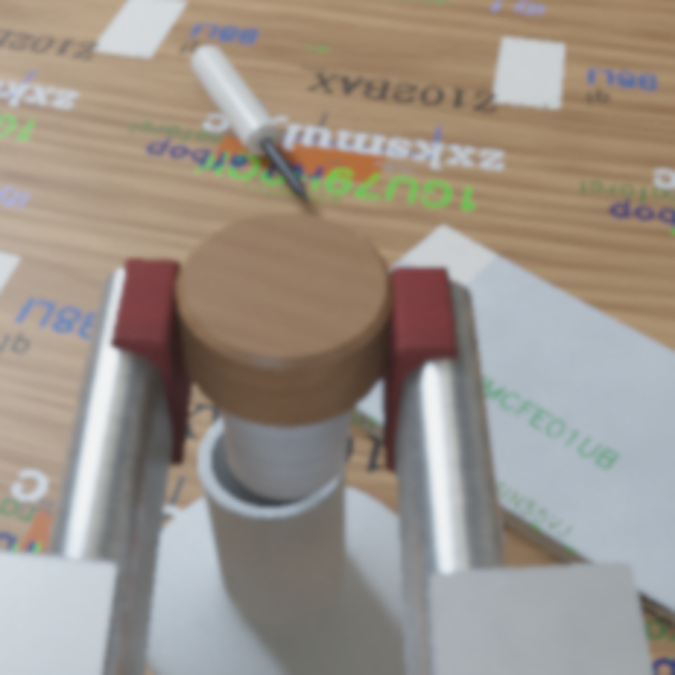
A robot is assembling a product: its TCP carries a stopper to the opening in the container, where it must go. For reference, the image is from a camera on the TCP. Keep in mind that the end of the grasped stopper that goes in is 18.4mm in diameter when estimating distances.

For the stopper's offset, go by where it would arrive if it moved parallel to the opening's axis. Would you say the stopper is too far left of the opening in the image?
No
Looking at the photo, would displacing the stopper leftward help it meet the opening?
Yes
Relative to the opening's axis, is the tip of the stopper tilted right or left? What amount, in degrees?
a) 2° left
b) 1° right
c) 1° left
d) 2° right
a
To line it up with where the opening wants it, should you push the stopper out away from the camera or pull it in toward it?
Push out
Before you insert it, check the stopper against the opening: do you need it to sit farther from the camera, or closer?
Farther
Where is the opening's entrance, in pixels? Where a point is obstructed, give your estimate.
(271, 457)
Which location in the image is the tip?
(286, 450)
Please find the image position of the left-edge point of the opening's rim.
(209, 461)
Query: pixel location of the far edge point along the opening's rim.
(267, 409)
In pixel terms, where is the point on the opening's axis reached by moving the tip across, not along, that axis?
(268, 421)
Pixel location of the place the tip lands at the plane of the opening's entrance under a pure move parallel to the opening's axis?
(289, 486)
